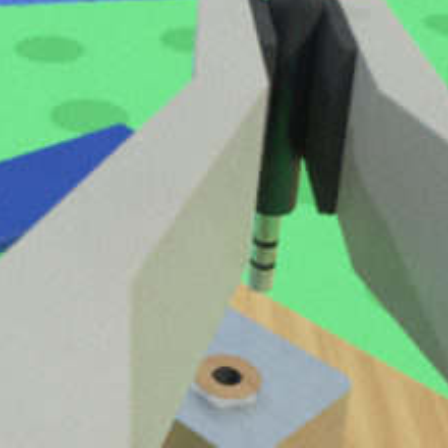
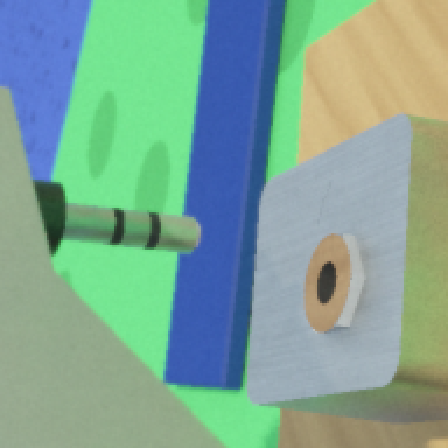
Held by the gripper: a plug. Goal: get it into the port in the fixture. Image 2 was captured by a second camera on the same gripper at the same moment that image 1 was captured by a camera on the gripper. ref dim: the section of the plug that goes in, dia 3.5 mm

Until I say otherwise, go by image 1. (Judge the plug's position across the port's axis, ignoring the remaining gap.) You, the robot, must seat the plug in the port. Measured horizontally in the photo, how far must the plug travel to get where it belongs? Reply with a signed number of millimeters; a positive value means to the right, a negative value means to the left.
-3.1 mm

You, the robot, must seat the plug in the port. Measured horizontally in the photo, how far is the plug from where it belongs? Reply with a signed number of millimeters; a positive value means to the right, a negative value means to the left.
+3.1 mm

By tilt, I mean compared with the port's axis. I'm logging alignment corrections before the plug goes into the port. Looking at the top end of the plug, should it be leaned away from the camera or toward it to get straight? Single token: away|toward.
away
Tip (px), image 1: x=259, y=287
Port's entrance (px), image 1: x=227, y=376
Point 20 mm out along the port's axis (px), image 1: x=240, y=252
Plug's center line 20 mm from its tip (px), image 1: x=274, y=162
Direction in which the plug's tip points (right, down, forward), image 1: [-0.05, 0.92, 0.38]
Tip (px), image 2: x=195, y=235
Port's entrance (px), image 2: x=326, y=283
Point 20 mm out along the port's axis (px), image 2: x=132, y=253
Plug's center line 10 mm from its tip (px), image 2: x=95, y=224
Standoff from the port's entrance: 14.8 mm
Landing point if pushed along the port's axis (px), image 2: x=339, y=258
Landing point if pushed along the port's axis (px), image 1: x=249, y=378

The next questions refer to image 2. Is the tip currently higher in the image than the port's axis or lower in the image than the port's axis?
Higher

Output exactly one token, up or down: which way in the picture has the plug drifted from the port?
up

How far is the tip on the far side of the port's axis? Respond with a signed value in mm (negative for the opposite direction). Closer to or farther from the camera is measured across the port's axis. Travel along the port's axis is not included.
-1.8

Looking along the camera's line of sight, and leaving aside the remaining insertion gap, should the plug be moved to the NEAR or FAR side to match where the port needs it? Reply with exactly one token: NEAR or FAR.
FAR
